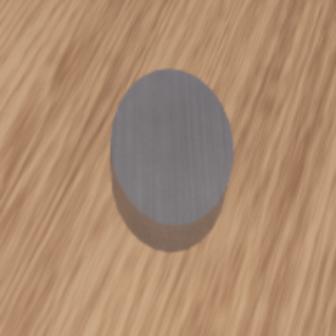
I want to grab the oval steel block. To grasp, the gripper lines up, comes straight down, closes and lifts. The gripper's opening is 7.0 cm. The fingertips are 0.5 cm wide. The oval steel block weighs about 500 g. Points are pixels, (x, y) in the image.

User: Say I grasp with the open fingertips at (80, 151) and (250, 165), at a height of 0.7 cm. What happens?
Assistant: It's held firmly, and lifts cleanly.
